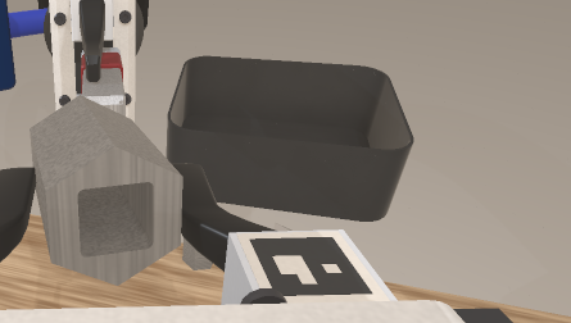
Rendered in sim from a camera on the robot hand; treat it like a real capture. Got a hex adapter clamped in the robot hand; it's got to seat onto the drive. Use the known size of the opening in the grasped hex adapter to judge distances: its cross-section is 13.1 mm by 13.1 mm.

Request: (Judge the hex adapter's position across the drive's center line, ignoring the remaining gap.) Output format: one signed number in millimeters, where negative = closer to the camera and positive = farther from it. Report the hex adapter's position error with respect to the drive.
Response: -2.7
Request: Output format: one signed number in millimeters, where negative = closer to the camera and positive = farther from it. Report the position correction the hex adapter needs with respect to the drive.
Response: 2.7
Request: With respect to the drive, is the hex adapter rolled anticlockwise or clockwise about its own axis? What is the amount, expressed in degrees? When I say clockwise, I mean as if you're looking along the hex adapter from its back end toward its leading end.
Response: 0 deg
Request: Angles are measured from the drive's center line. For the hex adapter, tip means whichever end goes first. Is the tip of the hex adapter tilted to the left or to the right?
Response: The tip is tilted to the left.
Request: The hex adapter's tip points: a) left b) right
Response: a
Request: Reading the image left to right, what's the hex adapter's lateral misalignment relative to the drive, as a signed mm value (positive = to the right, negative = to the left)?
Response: -5.7 mm
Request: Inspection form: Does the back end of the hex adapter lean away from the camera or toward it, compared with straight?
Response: The back end leans 3° toward the camera.
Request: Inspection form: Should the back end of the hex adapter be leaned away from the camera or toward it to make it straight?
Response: The back end should be leaned 3° away from the camera.
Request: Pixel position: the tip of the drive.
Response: [104, 119]
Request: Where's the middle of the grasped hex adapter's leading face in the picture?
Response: [82, 151]
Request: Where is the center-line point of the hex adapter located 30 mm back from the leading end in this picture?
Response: [110, 208]
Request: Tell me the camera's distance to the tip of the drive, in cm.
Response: 14.6 cm
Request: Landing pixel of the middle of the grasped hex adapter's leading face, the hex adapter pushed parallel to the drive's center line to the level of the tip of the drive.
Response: [84, 110]
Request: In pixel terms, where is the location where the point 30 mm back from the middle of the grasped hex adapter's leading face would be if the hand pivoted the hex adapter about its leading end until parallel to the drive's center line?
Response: [78, 218]
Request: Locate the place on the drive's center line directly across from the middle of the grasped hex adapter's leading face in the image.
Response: [106, 161]
